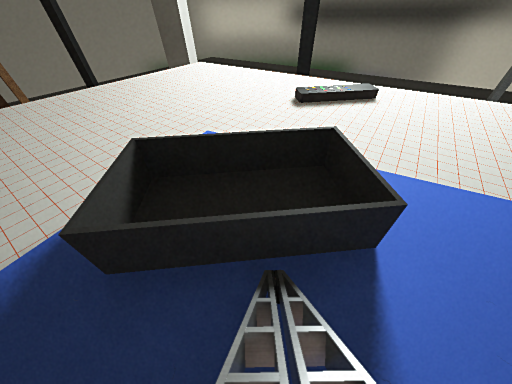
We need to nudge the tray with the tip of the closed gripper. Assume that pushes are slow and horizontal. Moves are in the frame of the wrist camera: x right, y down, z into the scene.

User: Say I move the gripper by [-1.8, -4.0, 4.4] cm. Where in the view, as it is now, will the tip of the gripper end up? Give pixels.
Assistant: [248, 208]

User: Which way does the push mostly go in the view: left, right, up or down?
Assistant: up

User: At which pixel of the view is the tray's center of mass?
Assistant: [241, 193]

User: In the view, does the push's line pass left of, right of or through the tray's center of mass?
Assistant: Through it

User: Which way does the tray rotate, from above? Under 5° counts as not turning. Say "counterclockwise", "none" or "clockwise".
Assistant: none
